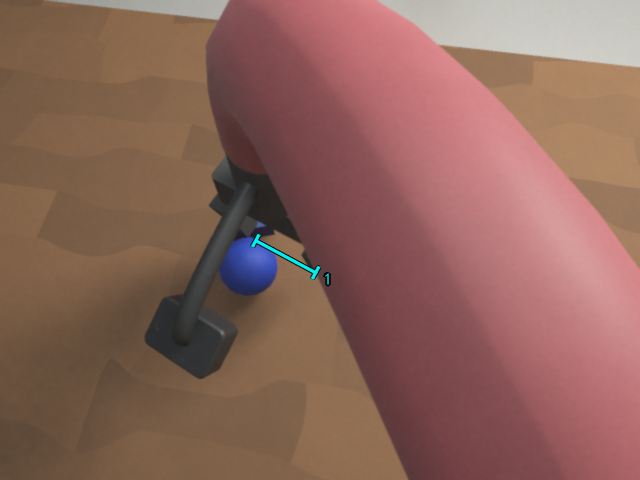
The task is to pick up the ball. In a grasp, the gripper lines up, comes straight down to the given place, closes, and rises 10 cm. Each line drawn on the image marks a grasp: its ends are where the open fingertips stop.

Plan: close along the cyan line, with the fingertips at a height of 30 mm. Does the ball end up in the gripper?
No
